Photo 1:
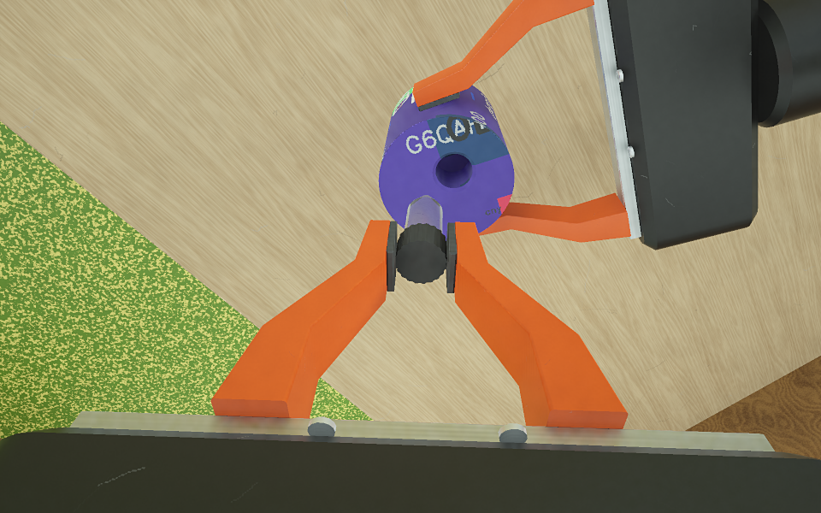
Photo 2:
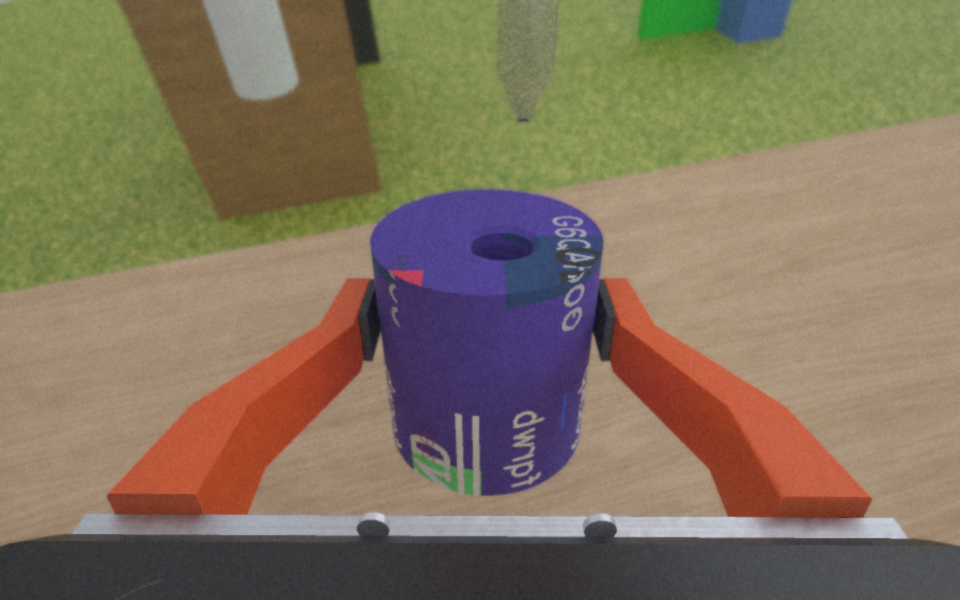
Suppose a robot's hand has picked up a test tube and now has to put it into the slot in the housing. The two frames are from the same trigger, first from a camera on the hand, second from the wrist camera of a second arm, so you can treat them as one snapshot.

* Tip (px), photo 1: (426, 198)
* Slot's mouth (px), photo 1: (454, 172)
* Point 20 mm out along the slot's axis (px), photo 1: (456, 192)
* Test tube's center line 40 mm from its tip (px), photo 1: (421, 255)
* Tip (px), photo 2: (523, 120)
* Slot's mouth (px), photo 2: (502, 242)
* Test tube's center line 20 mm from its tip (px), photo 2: (527, 28)
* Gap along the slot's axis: 27 mm
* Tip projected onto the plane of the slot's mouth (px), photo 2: (519, 223)
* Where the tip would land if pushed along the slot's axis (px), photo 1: (426, 170)

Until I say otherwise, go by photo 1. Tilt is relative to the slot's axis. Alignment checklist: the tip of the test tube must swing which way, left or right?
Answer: left

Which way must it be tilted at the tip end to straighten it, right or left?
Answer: left

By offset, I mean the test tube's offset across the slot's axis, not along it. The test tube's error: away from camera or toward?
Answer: Toward the camera.

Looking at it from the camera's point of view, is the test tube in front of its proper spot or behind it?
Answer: front

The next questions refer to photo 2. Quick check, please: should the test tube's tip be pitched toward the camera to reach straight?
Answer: No
